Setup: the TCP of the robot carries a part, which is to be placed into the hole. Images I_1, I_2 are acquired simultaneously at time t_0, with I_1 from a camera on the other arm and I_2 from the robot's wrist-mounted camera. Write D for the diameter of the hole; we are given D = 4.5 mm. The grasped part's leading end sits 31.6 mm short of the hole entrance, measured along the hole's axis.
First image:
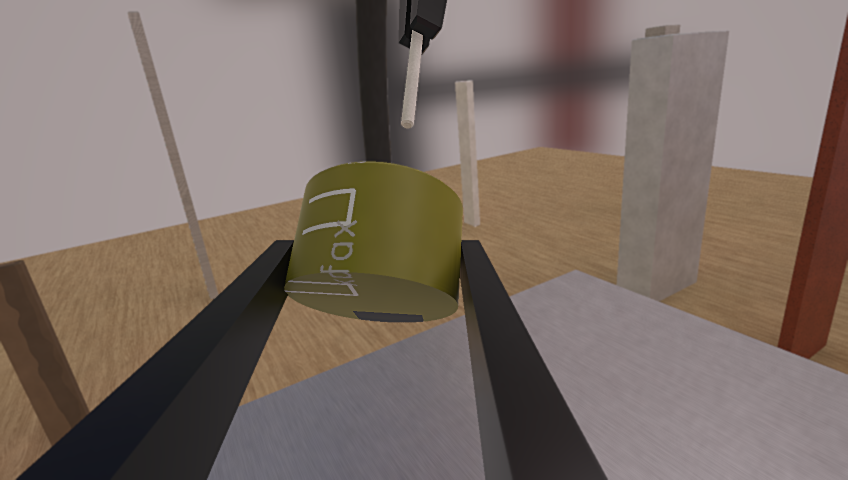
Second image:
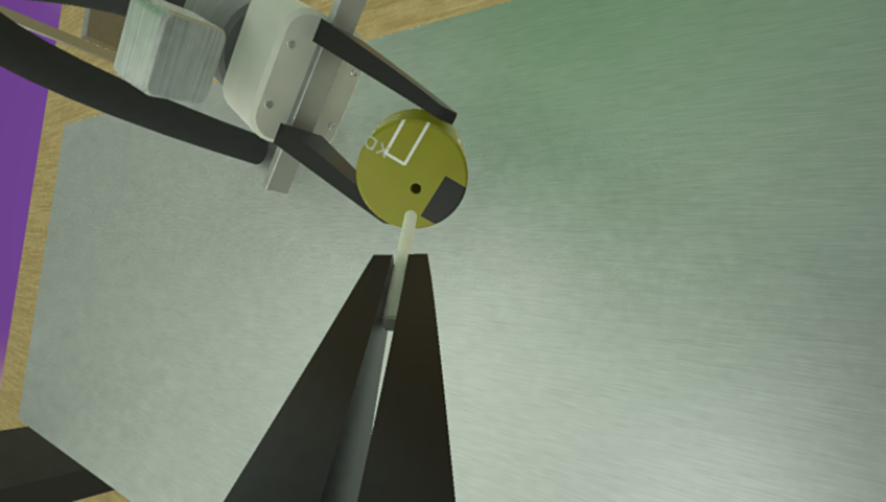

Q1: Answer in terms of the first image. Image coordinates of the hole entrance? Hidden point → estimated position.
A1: (397, 209)

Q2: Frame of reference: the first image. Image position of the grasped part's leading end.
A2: (407, 125)

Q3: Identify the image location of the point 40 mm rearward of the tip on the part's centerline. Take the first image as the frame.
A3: (417, 37)

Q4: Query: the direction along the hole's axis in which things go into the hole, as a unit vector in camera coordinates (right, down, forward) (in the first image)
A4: [-0.08, 0.91, -0.40]

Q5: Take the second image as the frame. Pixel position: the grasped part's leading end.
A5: (410, 215)

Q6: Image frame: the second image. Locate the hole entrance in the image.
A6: (415, 188)

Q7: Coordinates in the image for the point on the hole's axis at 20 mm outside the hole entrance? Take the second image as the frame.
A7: (413, 204)

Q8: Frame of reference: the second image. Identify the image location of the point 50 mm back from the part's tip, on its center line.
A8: (398, 283)

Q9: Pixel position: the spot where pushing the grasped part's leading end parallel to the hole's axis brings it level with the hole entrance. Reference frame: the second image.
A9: (415, 188)

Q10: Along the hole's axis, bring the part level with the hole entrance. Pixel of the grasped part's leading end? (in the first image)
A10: (397, 209)

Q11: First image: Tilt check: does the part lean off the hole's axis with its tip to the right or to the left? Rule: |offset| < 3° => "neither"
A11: neither
